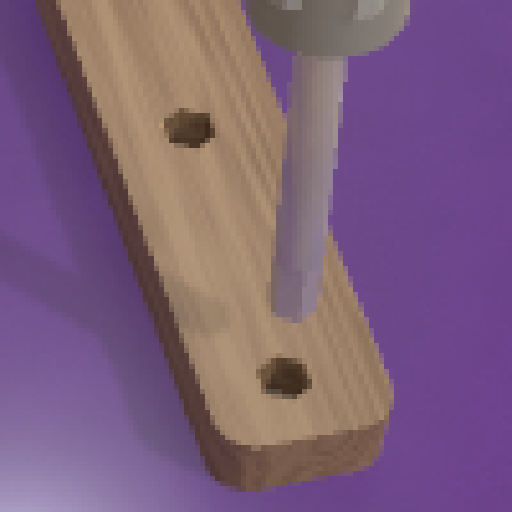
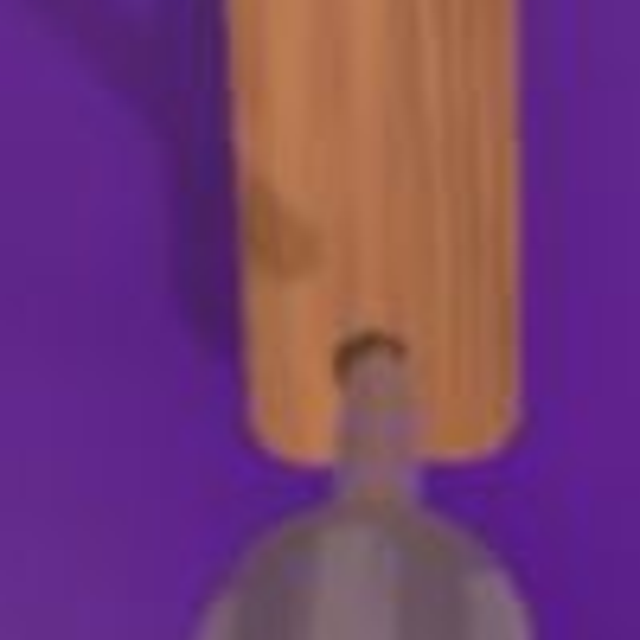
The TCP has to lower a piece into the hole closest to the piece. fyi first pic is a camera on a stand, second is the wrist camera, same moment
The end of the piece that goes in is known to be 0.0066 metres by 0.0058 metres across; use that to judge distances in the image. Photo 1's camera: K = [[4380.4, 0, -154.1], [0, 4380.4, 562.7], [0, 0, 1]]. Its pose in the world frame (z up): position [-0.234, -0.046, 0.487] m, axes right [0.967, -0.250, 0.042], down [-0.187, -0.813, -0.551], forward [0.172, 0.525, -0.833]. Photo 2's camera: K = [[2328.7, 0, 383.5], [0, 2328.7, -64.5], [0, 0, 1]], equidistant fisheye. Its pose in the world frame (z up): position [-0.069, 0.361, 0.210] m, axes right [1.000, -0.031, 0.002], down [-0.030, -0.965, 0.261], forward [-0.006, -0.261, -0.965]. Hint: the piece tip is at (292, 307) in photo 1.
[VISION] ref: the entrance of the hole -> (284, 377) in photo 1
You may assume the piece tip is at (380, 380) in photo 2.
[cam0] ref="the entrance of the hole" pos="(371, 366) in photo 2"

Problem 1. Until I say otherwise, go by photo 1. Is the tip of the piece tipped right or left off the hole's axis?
right

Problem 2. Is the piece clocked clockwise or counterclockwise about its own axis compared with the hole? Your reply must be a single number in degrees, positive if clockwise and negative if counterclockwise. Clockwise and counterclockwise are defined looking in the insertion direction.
3

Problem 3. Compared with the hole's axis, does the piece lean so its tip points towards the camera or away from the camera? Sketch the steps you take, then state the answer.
If it were straight, the piece would be seen about 38° from end-on
It's seen about 44° from end-on
Its rear end leans 44 - 38 = 6° away from the camera, so its tip points towards the camera
Answer: towards

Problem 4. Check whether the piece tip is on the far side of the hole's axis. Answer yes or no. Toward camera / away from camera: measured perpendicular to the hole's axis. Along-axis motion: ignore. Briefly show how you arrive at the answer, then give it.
Photo 1: tip at (292, 307), hole at (284, 377)
Photo 2: tip at (380, 380), hole at (371, 366)
Let g be the gap along the axis, d the offset away from photo 1's camera, and s the offset to the right in photo 1
s ≈ -0.9 mm
In photo 1 it looks 9.3 mm out along the axis: 0.6 g + 0.8 d = 9.3
In photo 2 it looks 1.3 mm out along the axis: 0.43 g - 0.82 d + 0.38 s = 1.3
Solving: g = 10.7 mm, d = 3.6 mm
Answer: yes
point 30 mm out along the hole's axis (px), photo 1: (313, 239)
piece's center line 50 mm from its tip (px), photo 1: (323, 26)
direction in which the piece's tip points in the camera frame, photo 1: [0.00, 0.65, 0.76]
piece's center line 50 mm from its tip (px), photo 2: (370, 617)
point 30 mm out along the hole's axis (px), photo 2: (370, 526)
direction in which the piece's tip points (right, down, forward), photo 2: [0.01, -0.14, 0.99]
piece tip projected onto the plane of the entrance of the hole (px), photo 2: (380, 330)
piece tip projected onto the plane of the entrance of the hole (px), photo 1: (282, 354)

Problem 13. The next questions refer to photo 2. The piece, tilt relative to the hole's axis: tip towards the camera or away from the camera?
away

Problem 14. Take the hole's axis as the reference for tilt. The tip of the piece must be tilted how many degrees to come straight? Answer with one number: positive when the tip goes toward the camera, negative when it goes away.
+7°
